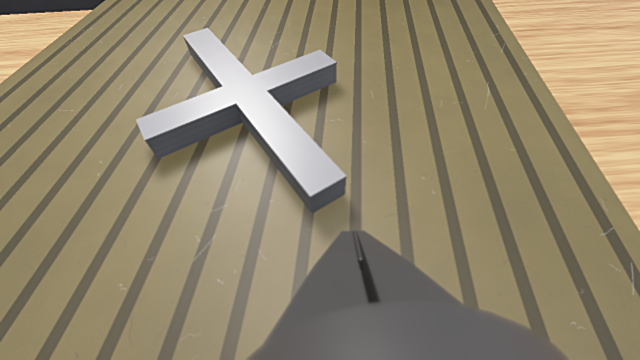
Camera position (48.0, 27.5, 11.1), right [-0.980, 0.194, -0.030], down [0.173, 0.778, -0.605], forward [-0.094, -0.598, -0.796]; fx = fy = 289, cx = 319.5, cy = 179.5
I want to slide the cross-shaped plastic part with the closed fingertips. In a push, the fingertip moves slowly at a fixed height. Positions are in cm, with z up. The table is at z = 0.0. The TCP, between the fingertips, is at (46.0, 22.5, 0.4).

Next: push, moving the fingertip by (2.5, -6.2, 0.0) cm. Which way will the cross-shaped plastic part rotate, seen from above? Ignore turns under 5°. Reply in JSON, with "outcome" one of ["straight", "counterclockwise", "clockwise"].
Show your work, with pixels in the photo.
The push goes from (352, 235) to (275, 138).
In the photo, it goes mostly up.
The center of mass is at (247, 98). Projected to the push's height, it's at (248, 102).
The push's line passes through the center of mass.
Pushing up, through the center of mass, slides it with almost no turn.
Answer: {"outcome": "straight"}
